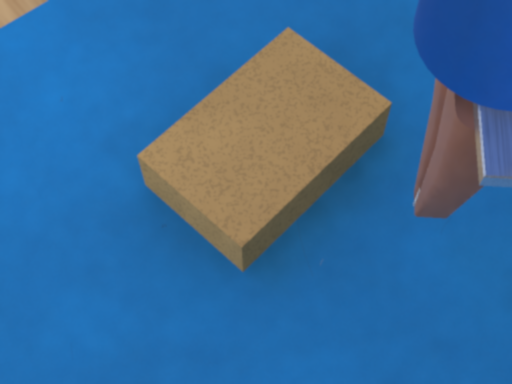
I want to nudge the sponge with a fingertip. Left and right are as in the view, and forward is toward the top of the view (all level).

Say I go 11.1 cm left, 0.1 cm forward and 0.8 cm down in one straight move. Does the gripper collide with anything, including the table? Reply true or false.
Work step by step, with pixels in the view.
Path of the gripper's tip: (430, 205) to (190, 212)
Height above the table: 3.1 cm to 2.3 cm
After 5.5 cm, a finger hits the sponge at (296, 193).
Answer: true
